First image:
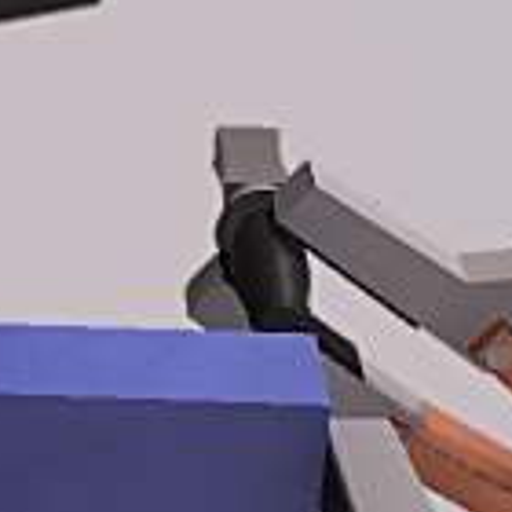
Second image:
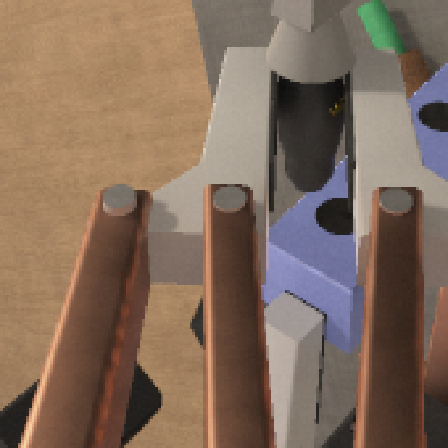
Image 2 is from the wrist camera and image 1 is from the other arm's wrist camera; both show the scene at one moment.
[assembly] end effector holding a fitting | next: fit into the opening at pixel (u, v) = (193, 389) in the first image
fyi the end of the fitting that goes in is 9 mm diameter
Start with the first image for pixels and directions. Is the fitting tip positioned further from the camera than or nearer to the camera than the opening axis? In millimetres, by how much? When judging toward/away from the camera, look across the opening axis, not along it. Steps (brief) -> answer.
The first image: tip at (280, 324), opening at (193, 389)
The second image: tip at (309, 181), opening at (341, 215)
Let g be the gap along the axis, d the offset away from the first image's camera, and s the offset to the right in the first image
s ≈ 12.7 mm
In the first image it looks 8.0 mm out along the axis: 0.57 g - 0.82 d + 0.05 s = 8.0
In the second image it looks -5.9 mm across the axis (right is positive): 0.71 d - 0.7 s = -5.9
Solving: g = 19.0 mm, d = 4.2 mm
So: further, 4.2 mm
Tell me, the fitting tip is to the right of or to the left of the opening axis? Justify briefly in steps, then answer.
Tip at (280, 324), opening at (193, 389)
Gap along the axis ≈ 19.4 mm
Pushed straight in, it lands at (296, 404)
Its miss has a component of 99.6 px to the right
Scale that way ≈ 7.82 px/mm
Offset = 99.6 / 7.82 = 12.7 mm
So: right
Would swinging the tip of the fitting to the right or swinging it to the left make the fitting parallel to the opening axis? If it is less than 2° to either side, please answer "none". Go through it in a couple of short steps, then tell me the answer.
Tip at (280, 324)
50 mm back along its center line: (250, 169)
If it were straight, that would be at (250, 169)
The difference has a component of 0.0 px to the right
At about 5.95 px/mm, that's 0.0 / 5.95 = 0.0 mm
Its rear end leans asin(0.0 / 50) = 0° that way
So: none
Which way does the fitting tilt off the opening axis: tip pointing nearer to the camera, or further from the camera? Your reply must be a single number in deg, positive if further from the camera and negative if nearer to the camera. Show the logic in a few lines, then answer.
Tip at (280, 324)
50 mm back along its center line: (250, 169)
If it were straight, that would be at (250, 169)
The difference has a component of 0.0 px nearer to the camera
At about 5.25 px/mm, that's 0.0 / 5.25 = 0.0 mm
Its rear end leans asin(0.0 / 50) = 0° that way
So: 0
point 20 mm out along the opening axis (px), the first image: (186, 308)
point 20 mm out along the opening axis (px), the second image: (344, 135)
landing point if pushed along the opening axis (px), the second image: (307, 261)
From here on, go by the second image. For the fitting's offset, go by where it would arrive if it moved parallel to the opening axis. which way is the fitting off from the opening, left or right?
left
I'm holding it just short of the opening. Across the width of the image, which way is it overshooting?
To the left.
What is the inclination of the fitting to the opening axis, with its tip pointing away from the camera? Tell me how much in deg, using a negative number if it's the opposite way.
0
